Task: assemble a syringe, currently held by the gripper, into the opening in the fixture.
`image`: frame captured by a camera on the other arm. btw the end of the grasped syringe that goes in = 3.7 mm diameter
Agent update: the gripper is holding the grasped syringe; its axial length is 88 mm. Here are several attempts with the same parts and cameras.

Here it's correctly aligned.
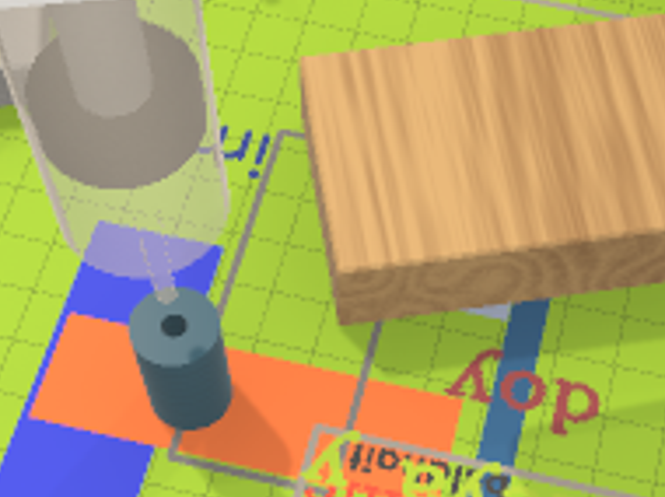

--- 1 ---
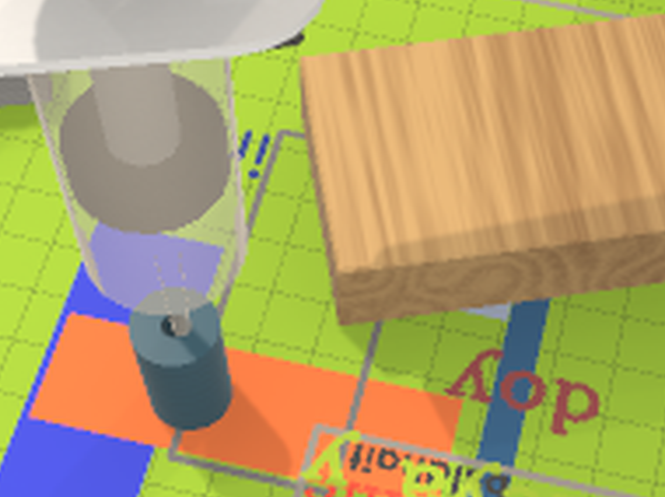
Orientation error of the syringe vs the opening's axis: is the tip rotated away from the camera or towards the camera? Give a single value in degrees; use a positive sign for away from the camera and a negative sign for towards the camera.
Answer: 0

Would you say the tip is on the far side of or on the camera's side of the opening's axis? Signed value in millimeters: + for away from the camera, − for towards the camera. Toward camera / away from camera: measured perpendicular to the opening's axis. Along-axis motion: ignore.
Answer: -0.9
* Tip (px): (181,328)
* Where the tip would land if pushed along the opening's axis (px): (181,328)

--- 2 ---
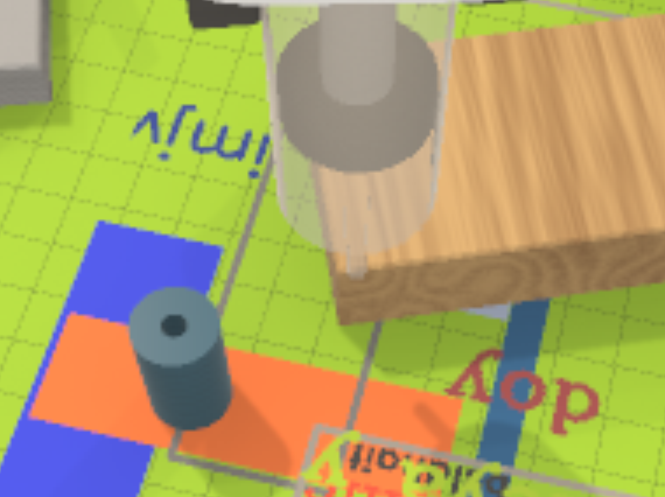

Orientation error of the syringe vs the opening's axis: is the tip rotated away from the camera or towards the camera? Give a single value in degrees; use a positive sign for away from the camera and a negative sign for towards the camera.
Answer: 1

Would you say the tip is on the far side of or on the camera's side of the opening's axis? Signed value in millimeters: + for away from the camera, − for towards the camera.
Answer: 6.5
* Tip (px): (356,271)
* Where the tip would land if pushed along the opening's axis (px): (356,271)

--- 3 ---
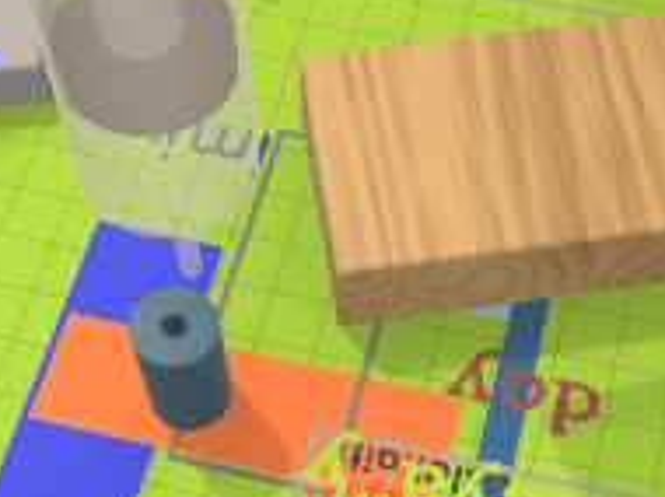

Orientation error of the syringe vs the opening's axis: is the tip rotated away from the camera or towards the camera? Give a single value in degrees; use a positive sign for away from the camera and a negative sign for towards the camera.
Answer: -3

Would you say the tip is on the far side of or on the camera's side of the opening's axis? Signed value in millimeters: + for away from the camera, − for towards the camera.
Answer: -1.2
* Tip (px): (192,269)
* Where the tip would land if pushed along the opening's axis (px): (203,326)

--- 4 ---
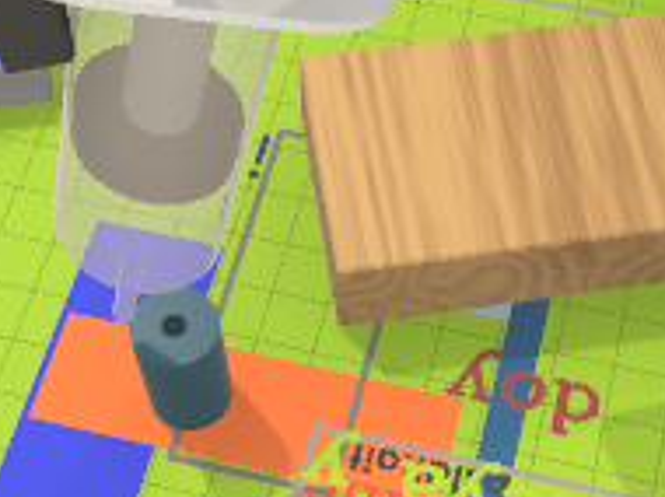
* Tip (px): (122,316)
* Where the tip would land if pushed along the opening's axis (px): (127,333)

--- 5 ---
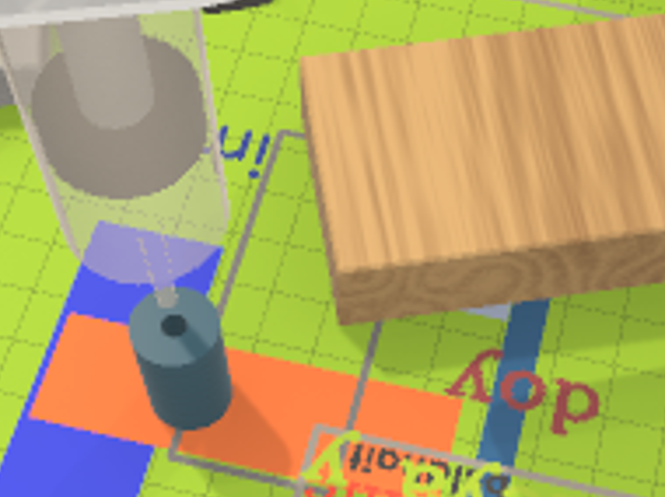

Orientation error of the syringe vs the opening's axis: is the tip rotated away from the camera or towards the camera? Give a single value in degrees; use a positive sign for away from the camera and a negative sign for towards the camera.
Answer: 0

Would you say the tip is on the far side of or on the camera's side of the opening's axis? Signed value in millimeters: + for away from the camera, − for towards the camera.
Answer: 1.8
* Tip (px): (167,300)
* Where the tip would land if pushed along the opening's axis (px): (171,316)

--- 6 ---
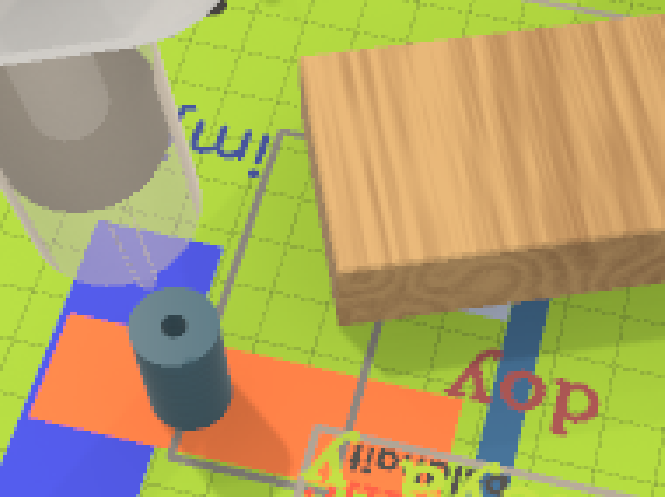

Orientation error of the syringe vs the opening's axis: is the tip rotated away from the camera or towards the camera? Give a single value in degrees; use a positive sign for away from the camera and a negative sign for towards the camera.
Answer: 7

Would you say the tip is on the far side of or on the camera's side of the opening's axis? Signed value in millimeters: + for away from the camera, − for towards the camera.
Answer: 1.0
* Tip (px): (147,279)
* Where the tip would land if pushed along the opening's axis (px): (159,323)

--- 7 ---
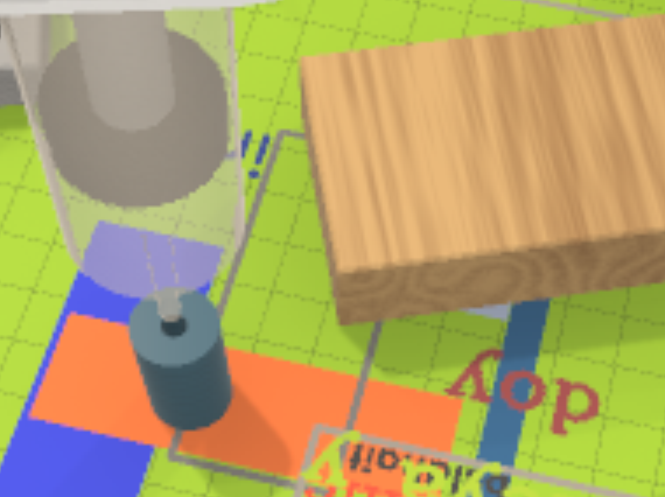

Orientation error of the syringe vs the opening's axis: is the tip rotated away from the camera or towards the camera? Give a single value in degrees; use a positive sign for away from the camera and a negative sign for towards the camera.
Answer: 1

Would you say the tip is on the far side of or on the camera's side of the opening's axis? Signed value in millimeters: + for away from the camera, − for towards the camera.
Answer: -7.8
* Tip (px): (170,313)
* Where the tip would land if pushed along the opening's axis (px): (183,367)
